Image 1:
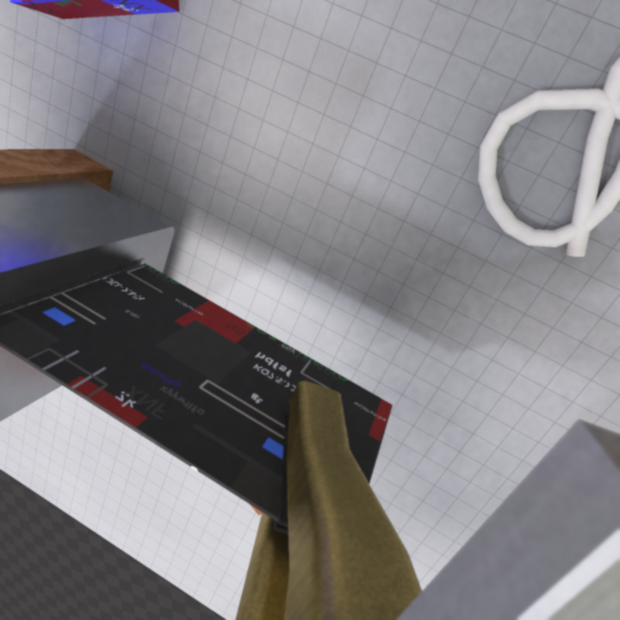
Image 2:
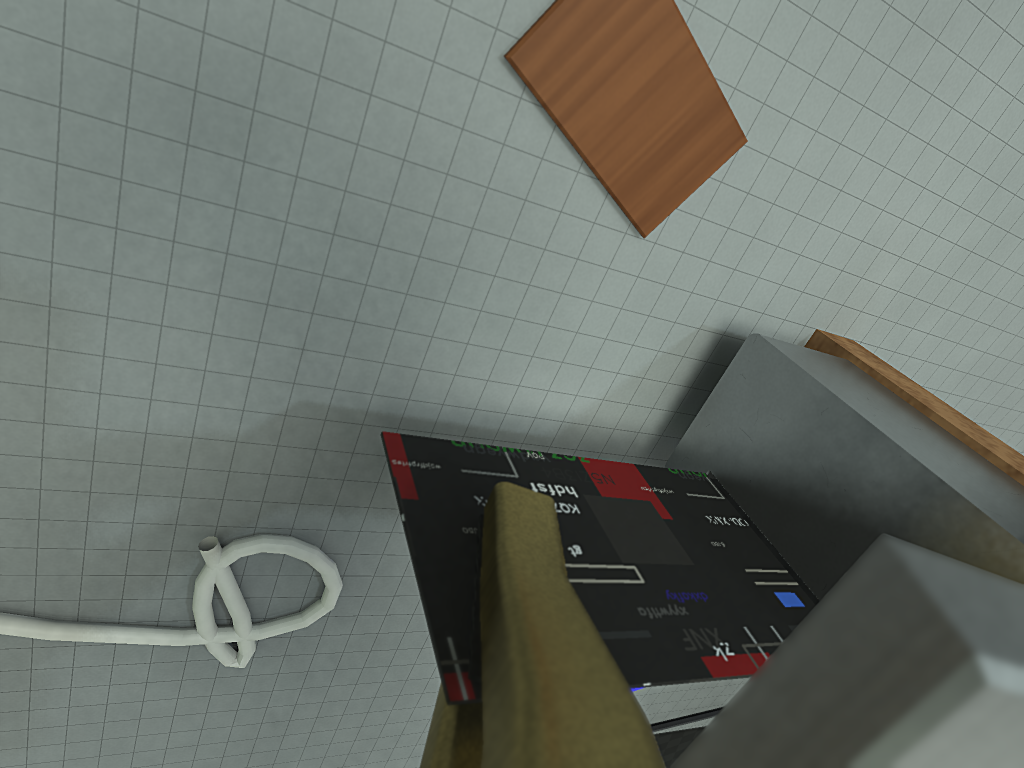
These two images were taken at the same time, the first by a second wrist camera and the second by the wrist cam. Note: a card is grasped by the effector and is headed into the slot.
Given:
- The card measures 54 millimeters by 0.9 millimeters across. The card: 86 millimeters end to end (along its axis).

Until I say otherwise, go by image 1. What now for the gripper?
It's lined up and straight, so push it straight in.
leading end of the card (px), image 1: [76, 288]
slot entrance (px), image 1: [72, 286]
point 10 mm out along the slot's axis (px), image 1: [104, 304]
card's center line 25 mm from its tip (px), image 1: [156, 336]
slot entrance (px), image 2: [775, 557]
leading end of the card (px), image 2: [772, 555]
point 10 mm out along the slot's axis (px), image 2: [745, 556]
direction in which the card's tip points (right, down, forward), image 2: [0.87, 0.16, 0.47]
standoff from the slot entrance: 1.1 mm
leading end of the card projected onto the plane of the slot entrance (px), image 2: [775, 555]
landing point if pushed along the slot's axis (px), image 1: [72, 286]
